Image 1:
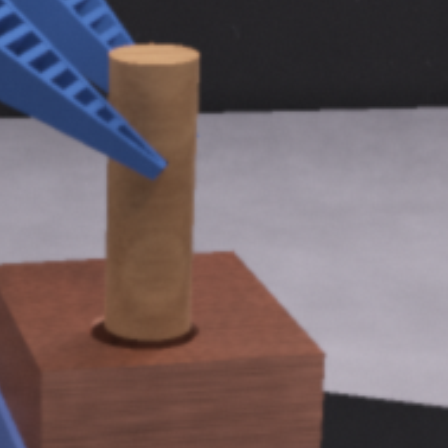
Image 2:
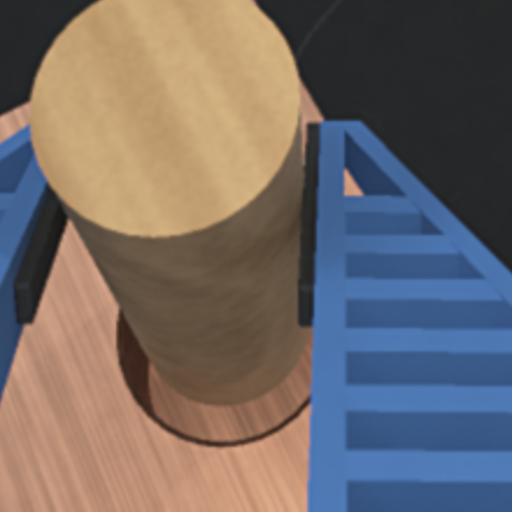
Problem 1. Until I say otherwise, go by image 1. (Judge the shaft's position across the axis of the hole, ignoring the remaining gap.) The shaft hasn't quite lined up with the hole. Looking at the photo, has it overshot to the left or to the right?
It has overshot to the right.
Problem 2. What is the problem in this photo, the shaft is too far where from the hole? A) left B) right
B
